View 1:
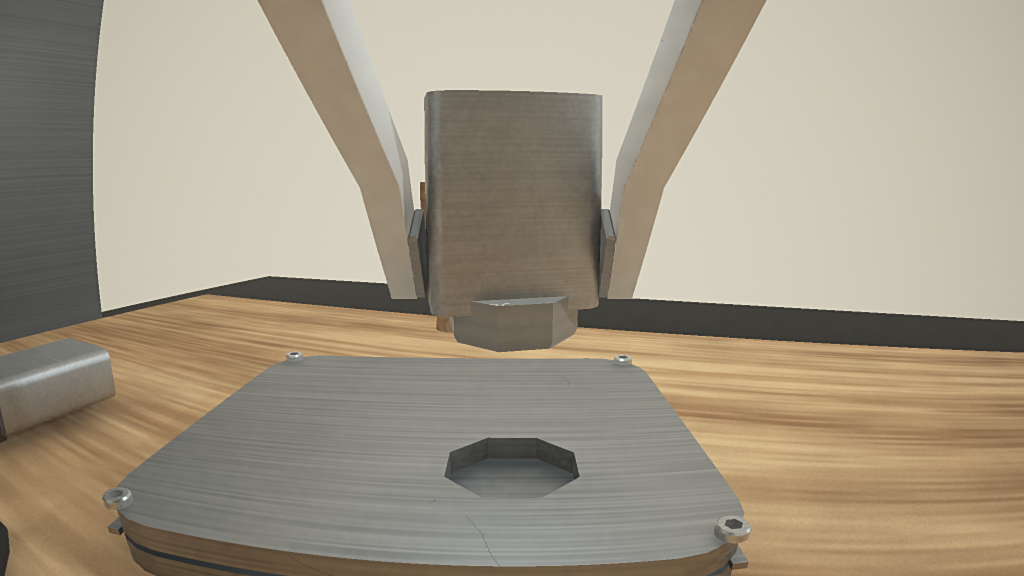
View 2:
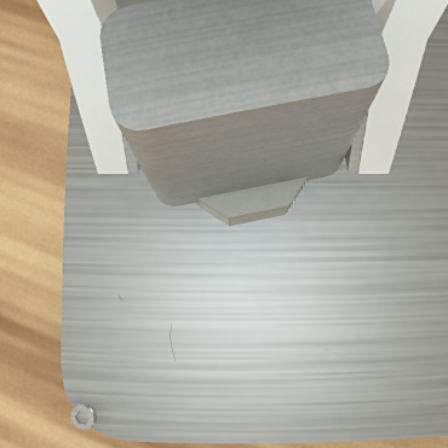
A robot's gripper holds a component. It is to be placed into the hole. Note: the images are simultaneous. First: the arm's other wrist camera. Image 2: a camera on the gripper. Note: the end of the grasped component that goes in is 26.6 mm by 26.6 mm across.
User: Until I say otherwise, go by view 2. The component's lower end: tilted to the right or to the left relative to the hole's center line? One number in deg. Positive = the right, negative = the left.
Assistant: -0.1

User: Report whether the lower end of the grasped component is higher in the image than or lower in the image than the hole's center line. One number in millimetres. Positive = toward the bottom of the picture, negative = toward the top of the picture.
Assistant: 15.5

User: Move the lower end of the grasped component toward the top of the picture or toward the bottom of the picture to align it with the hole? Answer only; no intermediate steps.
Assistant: up

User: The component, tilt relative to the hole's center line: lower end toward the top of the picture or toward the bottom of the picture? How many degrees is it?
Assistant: 4.4 deg down

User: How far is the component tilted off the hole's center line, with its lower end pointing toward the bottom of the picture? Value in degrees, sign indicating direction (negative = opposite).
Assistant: 4.4

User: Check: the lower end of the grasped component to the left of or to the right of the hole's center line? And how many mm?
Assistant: 0.0 mm

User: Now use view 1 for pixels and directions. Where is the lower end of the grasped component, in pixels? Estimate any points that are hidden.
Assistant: (511, 331)

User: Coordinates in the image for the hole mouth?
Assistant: (511, 464)

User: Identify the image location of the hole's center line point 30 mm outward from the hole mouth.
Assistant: (512, 324)

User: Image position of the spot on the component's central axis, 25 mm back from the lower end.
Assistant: (511, 218)

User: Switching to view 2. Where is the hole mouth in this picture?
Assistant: (243, 115)

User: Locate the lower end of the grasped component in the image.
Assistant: (243, 157)

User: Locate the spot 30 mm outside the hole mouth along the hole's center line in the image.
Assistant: (243, 74)

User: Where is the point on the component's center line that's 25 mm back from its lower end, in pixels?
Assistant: (243, 114)

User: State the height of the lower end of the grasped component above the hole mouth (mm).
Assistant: 24.9

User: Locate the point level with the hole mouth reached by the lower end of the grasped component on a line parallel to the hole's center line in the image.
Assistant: (243, 179)

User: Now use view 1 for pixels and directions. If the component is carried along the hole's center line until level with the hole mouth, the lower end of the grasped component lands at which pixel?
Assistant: (511, 434)
